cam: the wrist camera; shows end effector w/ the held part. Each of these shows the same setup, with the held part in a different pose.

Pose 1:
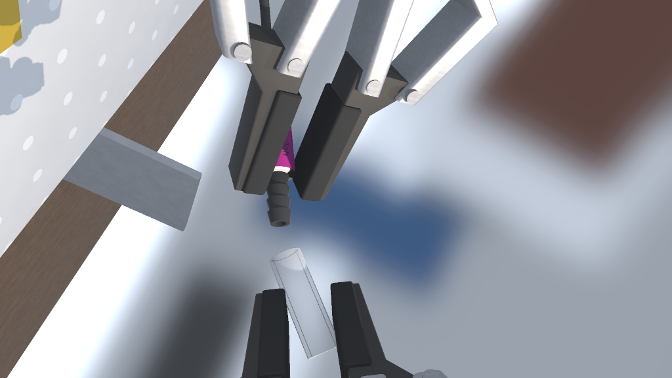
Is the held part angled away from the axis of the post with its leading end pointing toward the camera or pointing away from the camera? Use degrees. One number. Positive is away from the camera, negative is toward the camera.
-1
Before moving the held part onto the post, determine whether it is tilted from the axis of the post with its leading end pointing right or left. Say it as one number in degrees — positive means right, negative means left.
-18
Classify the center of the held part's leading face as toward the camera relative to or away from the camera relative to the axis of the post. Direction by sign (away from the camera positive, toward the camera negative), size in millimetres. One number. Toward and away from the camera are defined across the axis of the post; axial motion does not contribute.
12
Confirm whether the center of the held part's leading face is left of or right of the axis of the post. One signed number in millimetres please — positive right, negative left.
1
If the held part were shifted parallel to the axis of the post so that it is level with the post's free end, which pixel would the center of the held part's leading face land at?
(282, 234)
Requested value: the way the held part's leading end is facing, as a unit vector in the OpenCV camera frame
[-0.41, -0.85, 0.33]

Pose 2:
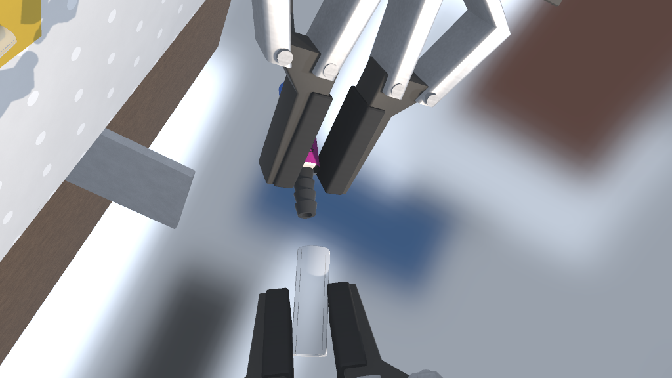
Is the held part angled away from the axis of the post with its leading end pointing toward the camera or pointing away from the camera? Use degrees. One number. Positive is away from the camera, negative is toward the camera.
1
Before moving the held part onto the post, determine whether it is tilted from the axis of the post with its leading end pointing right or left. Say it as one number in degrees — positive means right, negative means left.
8
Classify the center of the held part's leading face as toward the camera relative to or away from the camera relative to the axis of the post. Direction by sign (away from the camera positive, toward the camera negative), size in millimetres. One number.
2
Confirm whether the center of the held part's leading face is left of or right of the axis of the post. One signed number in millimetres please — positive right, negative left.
1
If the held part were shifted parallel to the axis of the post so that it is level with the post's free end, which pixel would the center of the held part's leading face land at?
(310, 217)
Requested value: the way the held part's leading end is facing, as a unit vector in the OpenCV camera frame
[0.03, -0.91, 0.42]

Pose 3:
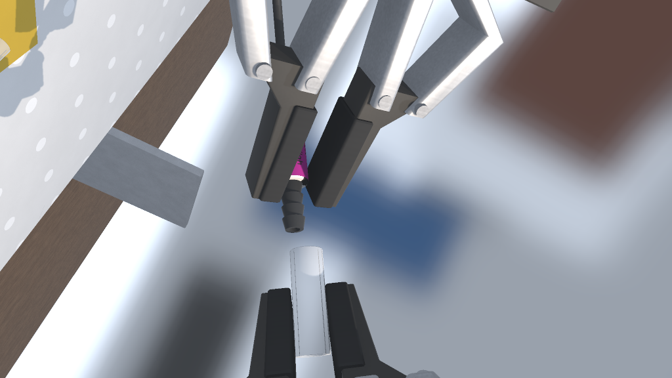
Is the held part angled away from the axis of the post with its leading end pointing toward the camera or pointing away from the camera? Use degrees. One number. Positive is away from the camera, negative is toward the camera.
-1
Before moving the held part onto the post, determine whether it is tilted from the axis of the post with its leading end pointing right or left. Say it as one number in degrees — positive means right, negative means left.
1
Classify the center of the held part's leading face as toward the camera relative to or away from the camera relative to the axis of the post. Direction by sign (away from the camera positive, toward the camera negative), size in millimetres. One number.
4
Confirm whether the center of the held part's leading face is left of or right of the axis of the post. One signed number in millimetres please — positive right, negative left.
3
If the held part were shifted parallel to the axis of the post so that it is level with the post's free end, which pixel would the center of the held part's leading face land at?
(304, 232)
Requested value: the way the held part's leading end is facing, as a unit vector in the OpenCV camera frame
[-0.09, -0.92, 0.39]

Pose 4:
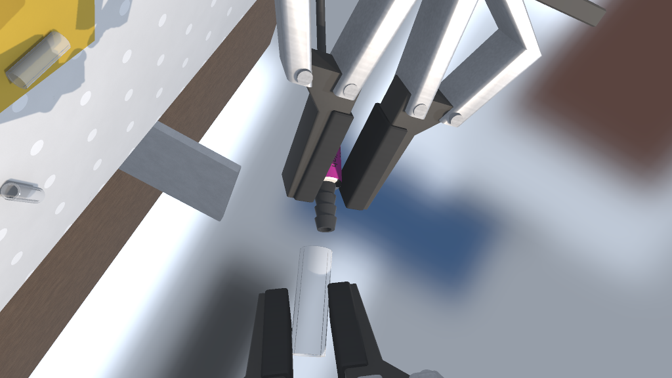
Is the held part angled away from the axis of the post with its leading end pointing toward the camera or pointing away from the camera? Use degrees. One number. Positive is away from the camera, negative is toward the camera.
0
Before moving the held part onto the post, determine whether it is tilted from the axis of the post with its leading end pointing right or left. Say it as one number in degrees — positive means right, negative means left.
5
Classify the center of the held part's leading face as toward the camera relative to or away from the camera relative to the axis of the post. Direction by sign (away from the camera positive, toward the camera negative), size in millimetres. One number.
-1
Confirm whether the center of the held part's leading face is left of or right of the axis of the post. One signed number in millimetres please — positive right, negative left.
-4
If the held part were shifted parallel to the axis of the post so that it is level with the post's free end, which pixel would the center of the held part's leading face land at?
(315, 228)
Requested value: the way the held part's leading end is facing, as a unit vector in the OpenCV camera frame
[0.06, -0.91, 0.41]

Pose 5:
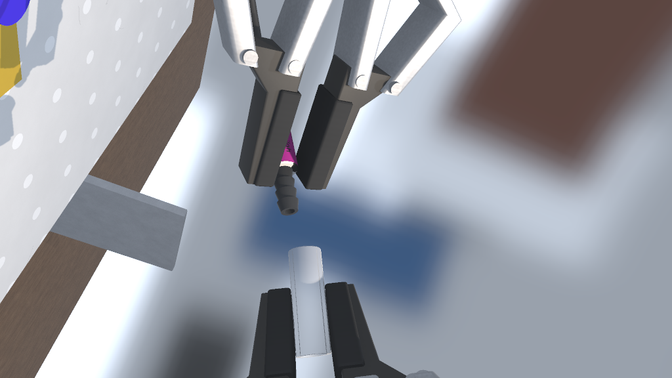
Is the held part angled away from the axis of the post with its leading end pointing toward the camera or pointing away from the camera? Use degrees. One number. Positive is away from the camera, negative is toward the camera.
-4
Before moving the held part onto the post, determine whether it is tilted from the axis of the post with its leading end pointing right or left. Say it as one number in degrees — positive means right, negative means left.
6
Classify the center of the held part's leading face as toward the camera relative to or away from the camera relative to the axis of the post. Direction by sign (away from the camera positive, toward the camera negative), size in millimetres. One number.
-2
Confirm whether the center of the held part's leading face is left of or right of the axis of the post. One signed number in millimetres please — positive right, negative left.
3
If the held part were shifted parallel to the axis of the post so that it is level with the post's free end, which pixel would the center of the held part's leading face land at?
(296, 207)
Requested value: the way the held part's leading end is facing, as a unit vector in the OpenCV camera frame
[-0.11, -0.91, 0.40]

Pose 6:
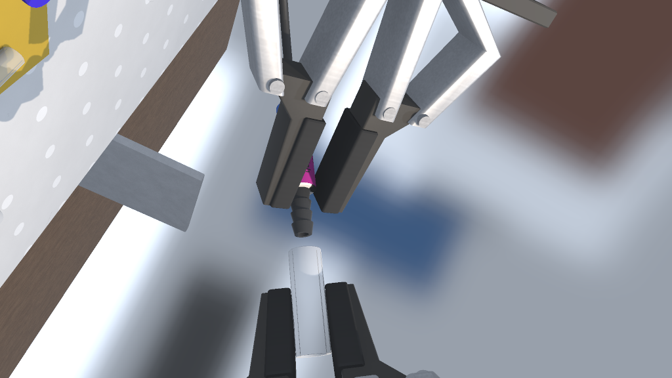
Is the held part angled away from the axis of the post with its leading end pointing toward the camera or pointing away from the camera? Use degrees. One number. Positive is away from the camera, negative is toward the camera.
0
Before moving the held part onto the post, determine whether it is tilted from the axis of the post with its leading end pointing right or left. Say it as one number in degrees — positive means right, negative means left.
0
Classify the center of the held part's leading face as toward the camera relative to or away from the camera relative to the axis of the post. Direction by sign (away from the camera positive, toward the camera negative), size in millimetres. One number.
-4
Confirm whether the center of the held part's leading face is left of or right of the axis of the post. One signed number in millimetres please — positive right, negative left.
0
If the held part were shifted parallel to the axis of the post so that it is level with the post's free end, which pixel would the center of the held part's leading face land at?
(302, 230)
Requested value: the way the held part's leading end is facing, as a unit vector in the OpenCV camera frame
[-0.11, -0.91, 0.41]

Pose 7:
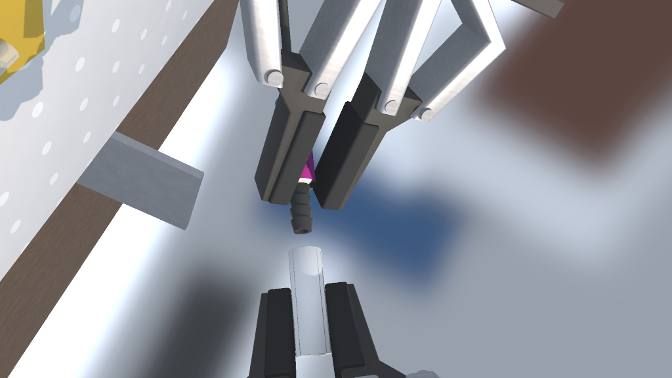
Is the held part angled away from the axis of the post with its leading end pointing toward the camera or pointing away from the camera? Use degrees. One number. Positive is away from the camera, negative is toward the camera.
0
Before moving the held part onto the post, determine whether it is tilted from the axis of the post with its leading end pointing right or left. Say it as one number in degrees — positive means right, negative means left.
0
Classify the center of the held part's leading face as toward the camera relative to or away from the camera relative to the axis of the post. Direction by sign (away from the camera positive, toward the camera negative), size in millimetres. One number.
0
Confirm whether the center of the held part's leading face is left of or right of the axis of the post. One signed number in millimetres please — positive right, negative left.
0
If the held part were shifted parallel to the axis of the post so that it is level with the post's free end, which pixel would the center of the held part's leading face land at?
(302, 231)
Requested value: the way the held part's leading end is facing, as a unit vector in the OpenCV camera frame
[-0.11, -0.91, 0.40]

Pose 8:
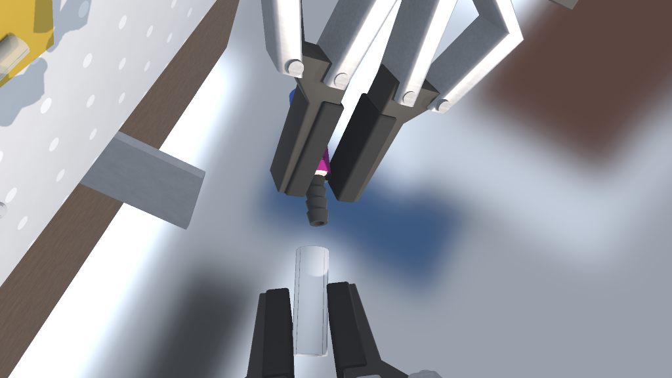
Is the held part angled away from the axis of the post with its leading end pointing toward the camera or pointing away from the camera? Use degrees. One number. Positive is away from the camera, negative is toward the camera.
0
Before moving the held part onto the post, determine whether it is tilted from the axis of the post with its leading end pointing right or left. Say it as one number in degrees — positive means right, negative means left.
7
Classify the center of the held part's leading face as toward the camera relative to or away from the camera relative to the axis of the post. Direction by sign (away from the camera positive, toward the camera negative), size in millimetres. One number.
1
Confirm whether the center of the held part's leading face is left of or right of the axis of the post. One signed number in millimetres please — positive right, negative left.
-3
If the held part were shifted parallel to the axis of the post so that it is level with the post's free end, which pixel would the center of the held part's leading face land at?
(310, 225)
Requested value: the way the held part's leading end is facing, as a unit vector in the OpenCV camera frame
[0.01, -0.91, 0.41]
